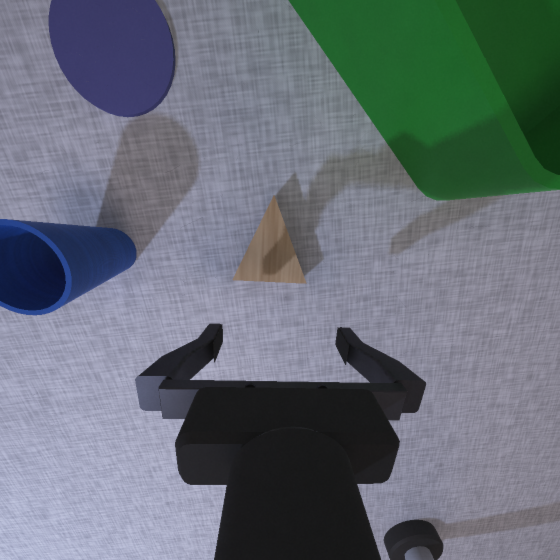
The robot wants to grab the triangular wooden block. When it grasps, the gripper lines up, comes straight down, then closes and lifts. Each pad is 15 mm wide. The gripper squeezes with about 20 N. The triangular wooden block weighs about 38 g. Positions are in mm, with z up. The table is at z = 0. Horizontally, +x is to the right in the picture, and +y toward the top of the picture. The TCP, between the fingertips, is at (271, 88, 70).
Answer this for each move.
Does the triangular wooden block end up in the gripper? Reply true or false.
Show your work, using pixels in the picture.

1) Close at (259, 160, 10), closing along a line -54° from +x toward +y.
Open fingertips: (235, 193) and (291, 270)
Their height above the table: 10 mm
Way in: a finger hits the triangular wooden block at (299, 269).
Answer: false
